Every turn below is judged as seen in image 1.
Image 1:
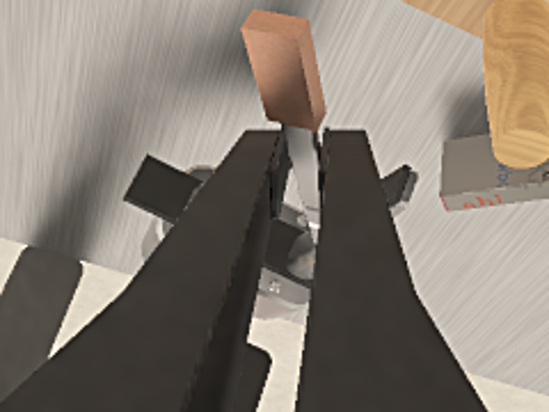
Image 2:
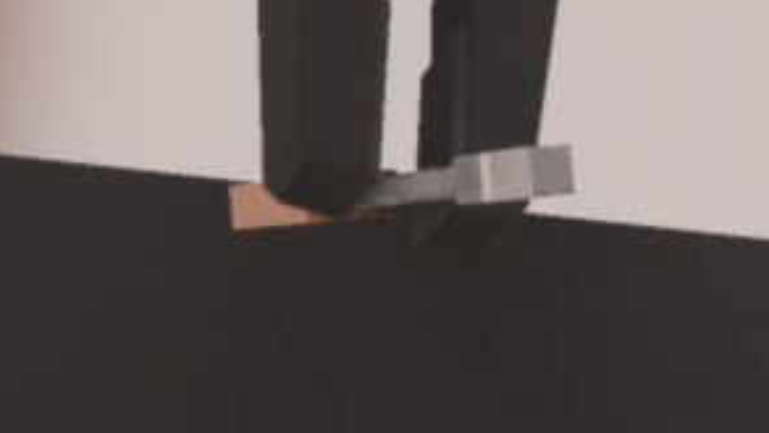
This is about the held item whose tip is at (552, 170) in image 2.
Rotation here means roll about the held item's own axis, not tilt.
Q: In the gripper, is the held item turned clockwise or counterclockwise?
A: clockwise

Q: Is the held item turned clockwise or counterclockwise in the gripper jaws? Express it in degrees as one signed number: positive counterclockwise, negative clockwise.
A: -20.3
